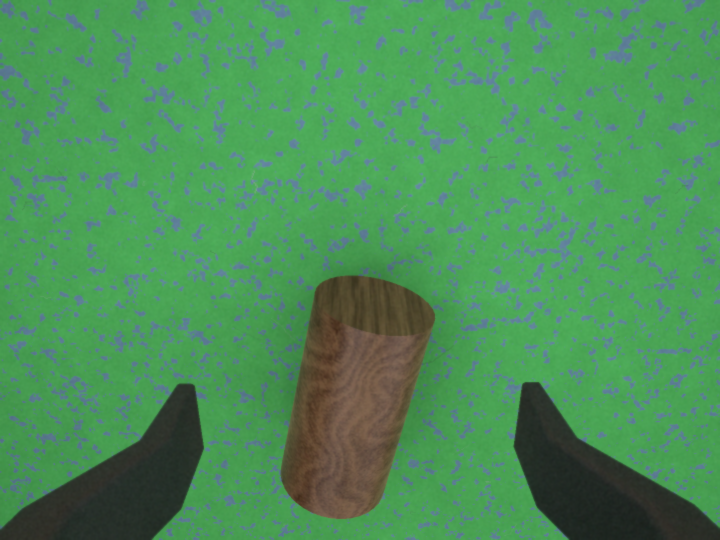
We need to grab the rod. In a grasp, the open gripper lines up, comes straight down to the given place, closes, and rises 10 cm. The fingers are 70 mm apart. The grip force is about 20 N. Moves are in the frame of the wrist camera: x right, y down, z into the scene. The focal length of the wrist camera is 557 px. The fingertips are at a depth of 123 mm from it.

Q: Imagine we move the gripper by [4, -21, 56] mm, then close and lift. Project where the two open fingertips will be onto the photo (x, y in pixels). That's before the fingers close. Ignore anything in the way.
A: [262, 306] and [480, 305]

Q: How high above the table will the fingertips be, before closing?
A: 25 mm

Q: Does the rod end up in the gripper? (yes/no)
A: yes

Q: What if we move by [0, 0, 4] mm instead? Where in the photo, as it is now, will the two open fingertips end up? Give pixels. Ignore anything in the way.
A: [205, 413] and [512, 411]

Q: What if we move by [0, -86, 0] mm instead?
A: [199, 26] and [517, 25]

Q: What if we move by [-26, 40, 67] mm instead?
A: [178, 482] and [384, 481]
